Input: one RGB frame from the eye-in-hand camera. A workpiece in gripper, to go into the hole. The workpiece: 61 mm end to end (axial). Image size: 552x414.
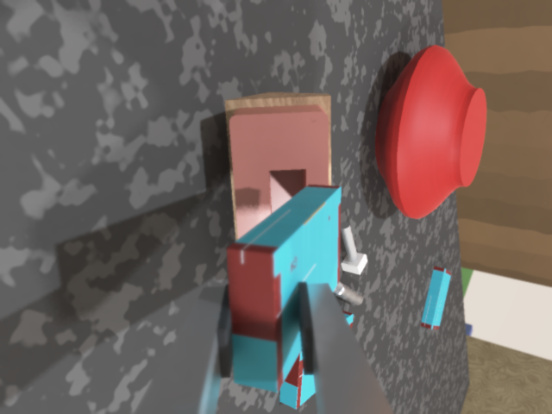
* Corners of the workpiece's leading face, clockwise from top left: [309, 184], [341, 186], [339, 280], [309, 276]
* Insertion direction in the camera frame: [-0.01, -0.33, 0.94]
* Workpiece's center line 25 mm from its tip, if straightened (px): [333, 267]
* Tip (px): [324, 233]
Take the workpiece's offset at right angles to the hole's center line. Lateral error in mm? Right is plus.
11.2 mm
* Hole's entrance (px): [289, 216]
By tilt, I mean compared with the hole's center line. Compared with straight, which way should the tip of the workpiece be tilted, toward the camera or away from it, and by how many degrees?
Toward the camera, 7°
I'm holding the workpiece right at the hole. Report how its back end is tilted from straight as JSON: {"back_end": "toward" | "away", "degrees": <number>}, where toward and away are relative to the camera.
{"back_end": "toward", "degrees": 7}
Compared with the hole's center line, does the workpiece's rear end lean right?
No
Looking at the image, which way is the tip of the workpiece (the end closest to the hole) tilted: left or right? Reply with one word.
right
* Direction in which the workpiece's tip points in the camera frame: [0.34, -0.26, 0.90]
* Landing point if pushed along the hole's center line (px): [320, 215]
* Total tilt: 21°
